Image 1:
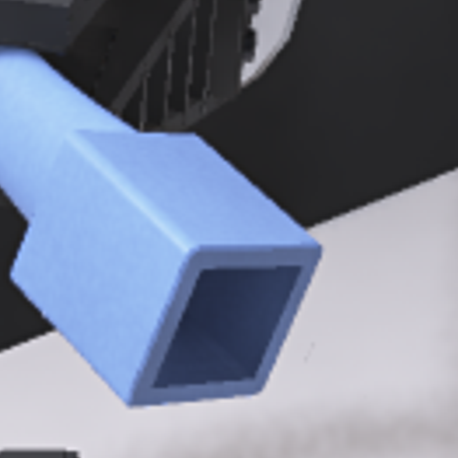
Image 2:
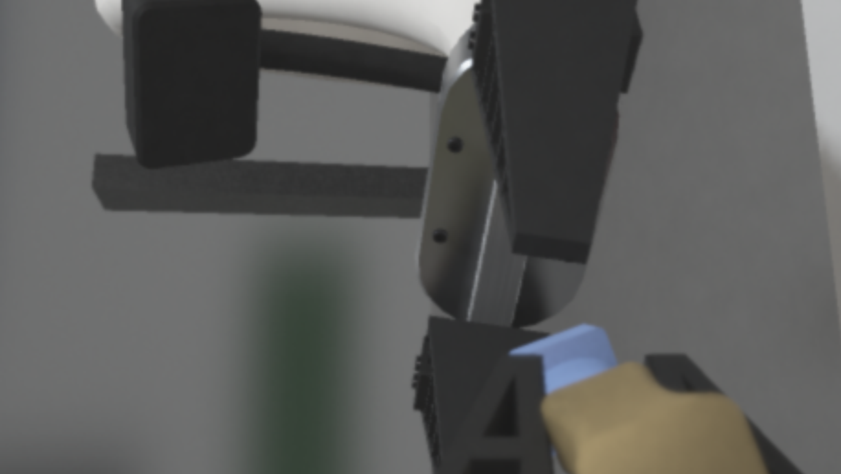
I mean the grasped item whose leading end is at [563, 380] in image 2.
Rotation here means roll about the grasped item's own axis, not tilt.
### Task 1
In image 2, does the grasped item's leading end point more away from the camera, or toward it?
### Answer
away

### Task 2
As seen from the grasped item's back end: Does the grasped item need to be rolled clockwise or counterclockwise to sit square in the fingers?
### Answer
clockwise

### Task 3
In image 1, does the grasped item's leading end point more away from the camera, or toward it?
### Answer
toward

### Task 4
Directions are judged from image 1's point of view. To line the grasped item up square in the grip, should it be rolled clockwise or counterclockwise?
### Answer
counterclockwise
